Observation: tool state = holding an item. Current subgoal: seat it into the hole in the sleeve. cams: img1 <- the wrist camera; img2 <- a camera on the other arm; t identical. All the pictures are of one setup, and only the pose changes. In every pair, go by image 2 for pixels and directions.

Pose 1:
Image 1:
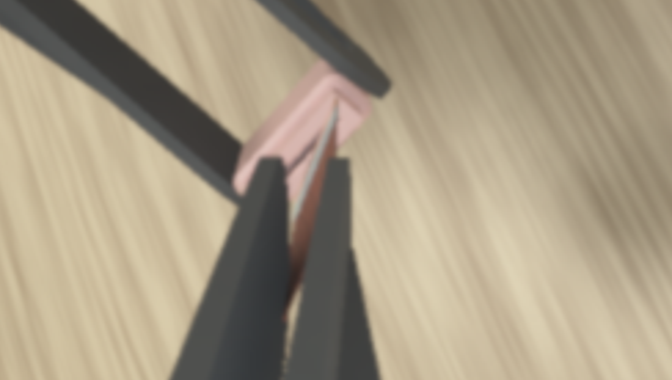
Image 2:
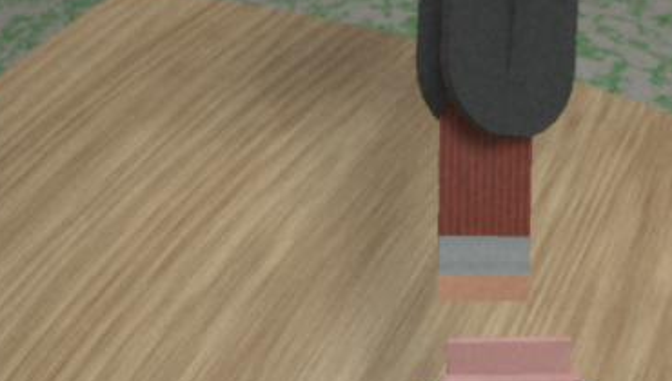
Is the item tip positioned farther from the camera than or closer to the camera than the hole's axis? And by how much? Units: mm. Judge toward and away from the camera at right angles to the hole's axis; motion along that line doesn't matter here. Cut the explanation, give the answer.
0.1 mm closer
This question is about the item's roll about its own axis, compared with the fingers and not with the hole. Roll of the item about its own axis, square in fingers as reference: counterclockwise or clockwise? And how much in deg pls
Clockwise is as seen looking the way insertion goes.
21° clockwise
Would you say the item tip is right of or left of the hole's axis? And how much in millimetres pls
3.8 mm left
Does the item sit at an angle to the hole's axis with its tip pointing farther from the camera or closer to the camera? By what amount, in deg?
1° closer
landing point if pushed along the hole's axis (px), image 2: (485, 340)

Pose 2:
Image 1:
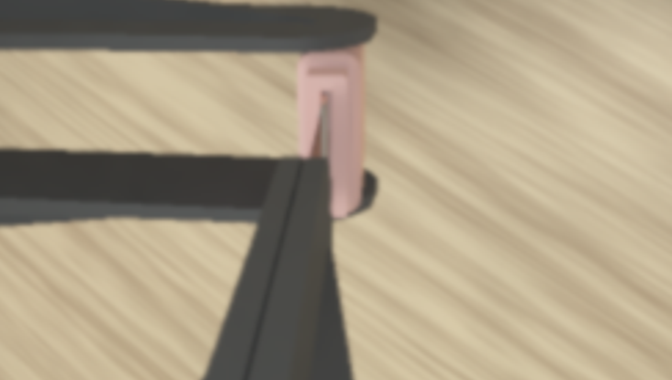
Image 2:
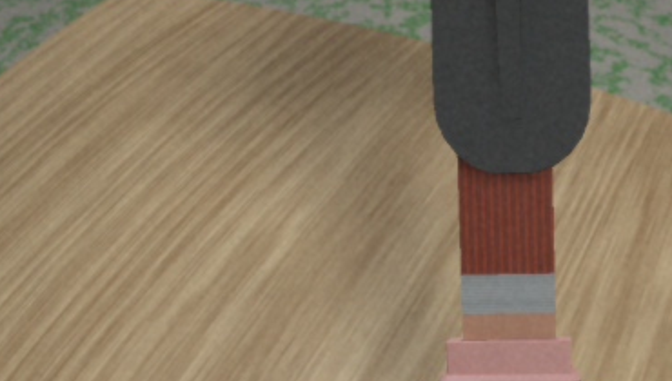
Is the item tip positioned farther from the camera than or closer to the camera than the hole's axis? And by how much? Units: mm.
0.0 mm
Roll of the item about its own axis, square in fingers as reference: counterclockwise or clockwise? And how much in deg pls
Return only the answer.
0°
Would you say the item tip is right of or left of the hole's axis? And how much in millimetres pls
0.0 mm
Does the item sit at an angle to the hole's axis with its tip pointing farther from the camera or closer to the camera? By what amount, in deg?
0°
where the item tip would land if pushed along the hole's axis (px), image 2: (509, 339)

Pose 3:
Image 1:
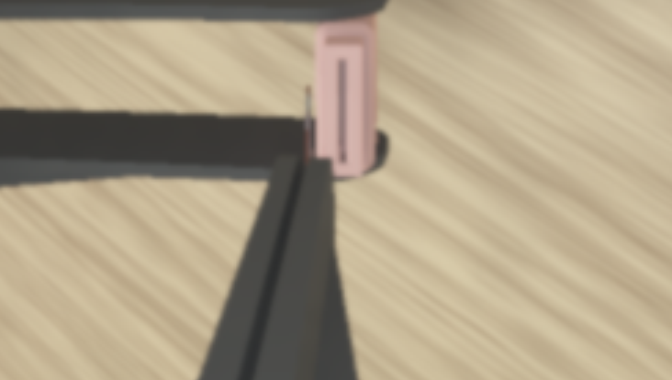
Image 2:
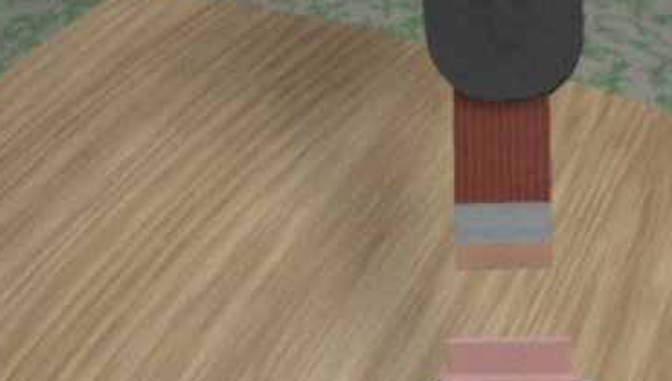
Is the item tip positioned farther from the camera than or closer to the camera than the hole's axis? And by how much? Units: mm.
3.7 mm closer
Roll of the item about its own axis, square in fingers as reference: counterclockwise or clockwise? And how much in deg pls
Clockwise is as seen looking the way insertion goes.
0°
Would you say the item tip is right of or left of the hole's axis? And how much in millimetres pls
0.5 mm left
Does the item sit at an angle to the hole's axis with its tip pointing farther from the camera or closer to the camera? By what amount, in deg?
4° closer
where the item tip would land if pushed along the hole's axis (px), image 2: (505, 343)

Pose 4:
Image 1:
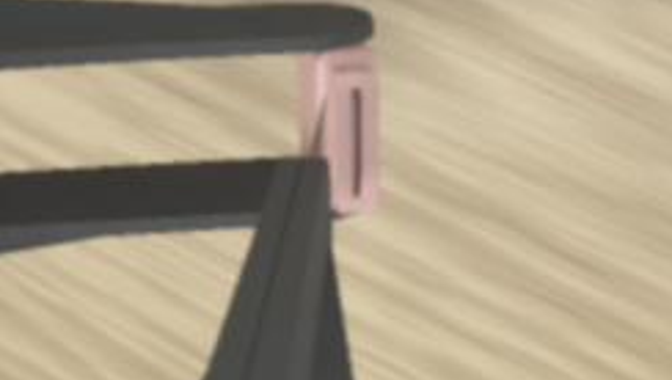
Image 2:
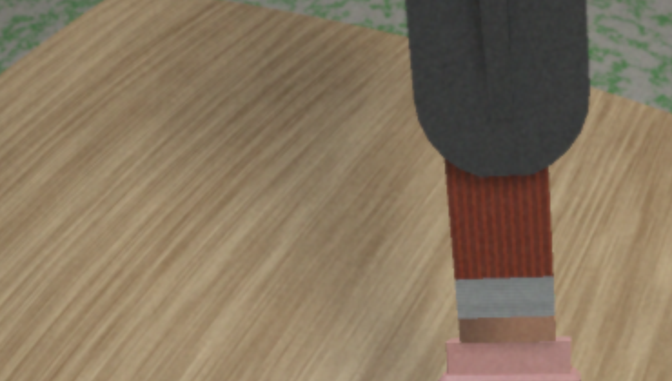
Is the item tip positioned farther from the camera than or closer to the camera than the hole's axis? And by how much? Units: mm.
4.1 mm closer
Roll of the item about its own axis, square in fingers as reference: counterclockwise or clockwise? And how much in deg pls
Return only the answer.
0°
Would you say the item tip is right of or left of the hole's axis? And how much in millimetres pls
0.2 mm left
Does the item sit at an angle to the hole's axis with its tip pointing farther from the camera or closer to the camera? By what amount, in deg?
14° farther
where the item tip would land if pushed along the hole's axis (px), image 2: (508, 343)

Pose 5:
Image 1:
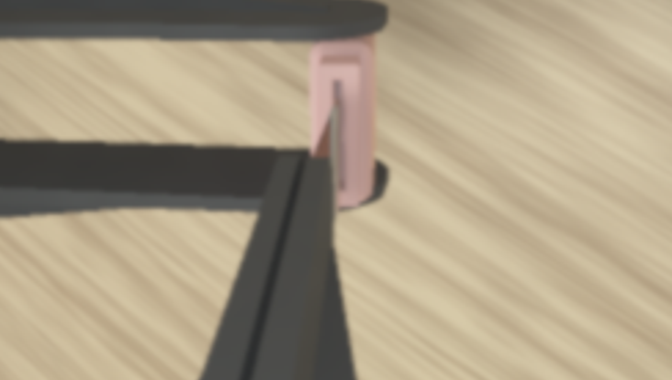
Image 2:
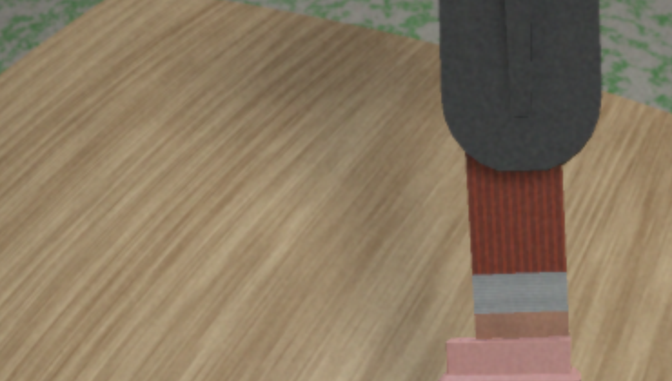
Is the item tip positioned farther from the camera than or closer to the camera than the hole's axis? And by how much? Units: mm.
0.3 mm closer
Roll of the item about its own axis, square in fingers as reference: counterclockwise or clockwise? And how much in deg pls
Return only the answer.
0°
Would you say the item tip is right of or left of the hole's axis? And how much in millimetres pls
2.0 mm right
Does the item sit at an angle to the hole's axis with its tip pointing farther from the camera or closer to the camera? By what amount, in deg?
3° farther
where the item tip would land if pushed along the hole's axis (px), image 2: (522, 339)

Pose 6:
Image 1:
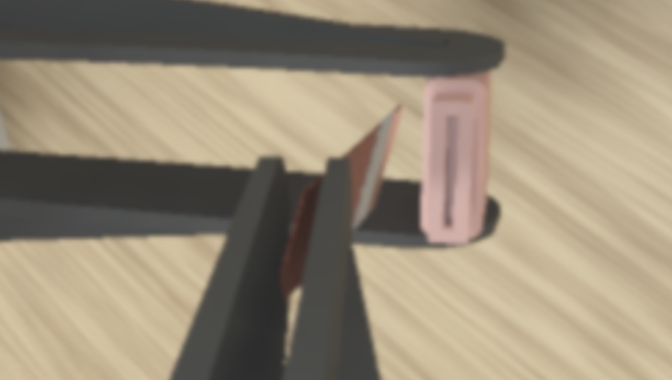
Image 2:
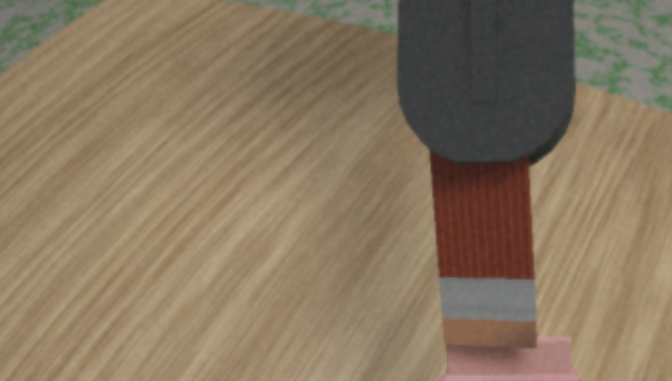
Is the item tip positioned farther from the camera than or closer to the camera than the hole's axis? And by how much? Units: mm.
8.0 mm closer
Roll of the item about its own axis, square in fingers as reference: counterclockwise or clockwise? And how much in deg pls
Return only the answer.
15° clockwise
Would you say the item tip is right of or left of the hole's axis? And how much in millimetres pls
2.9 mm left
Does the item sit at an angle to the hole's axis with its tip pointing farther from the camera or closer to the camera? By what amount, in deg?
8° farther
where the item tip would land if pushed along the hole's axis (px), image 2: (490, 348)
